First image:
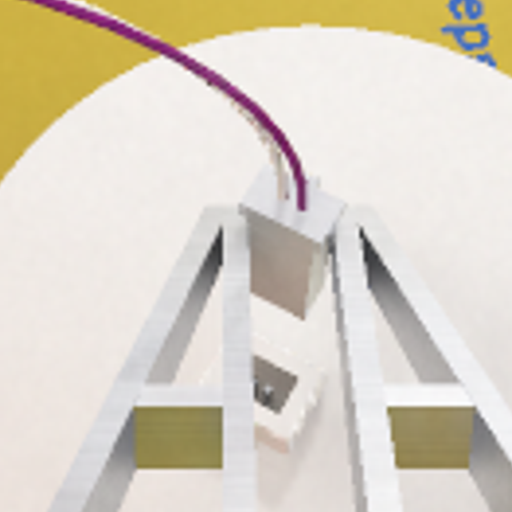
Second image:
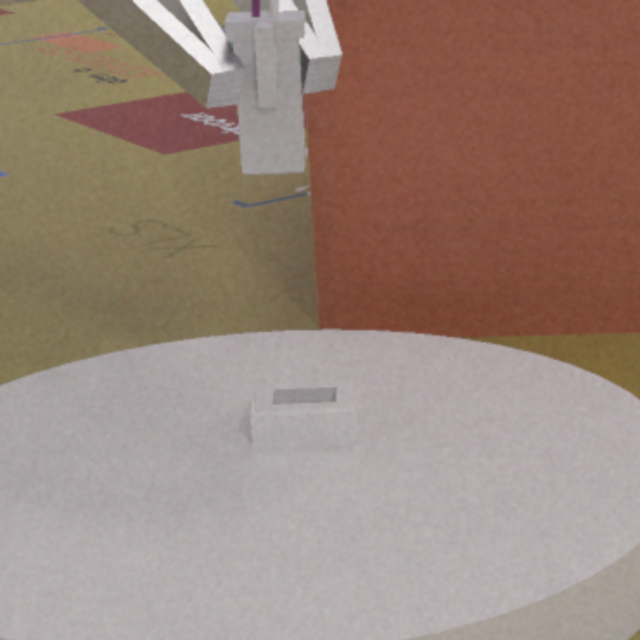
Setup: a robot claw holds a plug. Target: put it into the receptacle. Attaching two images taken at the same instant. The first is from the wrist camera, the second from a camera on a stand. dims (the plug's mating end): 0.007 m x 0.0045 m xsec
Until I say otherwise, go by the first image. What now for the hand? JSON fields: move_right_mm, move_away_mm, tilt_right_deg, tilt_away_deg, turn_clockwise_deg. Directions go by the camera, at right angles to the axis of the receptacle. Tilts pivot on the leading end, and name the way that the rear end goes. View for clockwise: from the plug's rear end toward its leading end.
{"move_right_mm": -1.7, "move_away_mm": 0.5, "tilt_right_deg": -1, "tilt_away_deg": -3, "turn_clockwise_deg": 0}

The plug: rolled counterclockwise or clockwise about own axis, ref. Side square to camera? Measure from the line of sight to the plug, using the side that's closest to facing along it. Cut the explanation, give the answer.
clockwise

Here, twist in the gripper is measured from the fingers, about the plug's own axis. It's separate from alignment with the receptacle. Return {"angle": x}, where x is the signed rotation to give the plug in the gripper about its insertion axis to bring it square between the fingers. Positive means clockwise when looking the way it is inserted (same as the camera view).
{"angle": -29}

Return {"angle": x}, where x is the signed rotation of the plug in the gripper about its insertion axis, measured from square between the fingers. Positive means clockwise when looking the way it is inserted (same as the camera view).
{"angle": 29}
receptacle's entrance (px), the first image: (260, 380)
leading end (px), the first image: (283, 288)
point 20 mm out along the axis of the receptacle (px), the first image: (265, 312)
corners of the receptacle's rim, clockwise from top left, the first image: (243, 347), (299, 377), (279, 414), (222, 383)
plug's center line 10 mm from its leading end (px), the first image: (288, 240)
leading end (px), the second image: (274, 168)
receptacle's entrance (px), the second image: (304, 395)
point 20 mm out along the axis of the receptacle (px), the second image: (294, 233)
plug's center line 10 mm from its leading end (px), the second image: (269, 81)
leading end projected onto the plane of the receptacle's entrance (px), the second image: (290, 397)
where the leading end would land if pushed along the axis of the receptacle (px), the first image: (275, 386)

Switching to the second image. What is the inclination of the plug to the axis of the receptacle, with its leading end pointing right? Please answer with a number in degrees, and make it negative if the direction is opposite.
0

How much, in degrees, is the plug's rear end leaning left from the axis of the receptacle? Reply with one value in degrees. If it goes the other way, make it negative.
0
